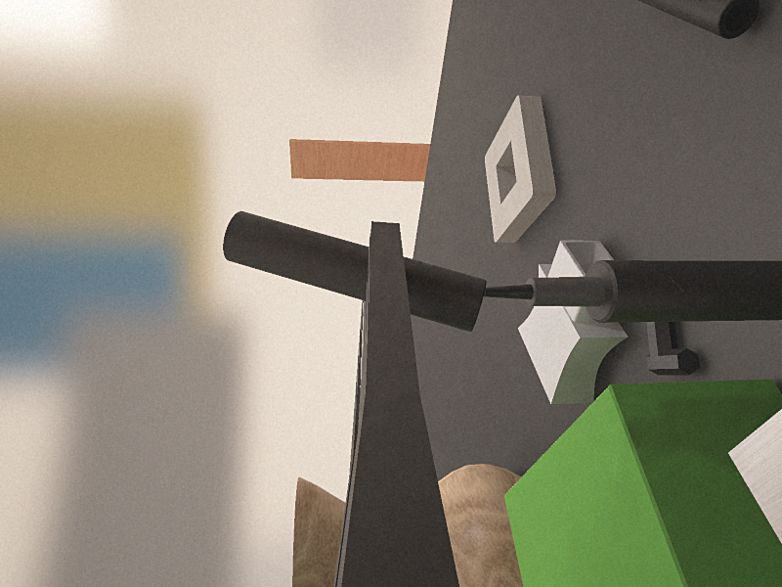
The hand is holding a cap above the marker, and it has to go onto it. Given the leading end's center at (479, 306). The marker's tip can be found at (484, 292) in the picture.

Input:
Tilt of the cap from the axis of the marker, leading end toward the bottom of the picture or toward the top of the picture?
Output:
down
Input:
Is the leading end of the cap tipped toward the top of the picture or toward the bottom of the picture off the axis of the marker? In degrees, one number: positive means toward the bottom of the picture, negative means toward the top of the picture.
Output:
17
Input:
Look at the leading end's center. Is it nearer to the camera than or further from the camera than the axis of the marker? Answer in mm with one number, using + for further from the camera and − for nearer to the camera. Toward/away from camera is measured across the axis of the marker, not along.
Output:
-3
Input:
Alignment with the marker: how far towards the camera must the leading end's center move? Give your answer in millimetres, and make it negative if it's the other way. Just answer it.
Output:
-3
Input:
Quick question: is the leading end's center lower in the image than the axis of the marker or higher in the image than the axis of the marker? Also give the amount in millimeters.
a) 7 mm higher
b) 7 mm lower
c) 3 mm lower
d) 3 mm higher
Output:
c
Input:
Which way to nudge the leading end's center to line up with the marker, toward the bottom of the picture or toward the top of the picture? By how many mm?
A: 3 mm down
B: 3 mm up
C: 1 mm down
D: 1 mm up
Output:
B
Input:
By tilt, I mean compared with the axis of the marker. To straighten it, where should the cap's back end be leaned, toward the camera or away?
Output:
It should be leaned toward the camera.
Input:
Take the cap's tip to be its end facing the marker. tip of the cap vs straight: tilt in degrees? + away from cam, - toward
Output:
-14°
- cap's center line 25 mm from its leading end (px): (360, 272)
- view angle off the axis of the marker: 72°
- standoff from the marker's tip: 2 mm
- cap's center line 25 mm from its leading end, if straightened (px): (353, 307)
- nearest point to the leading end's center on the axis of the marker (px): (474, 292)
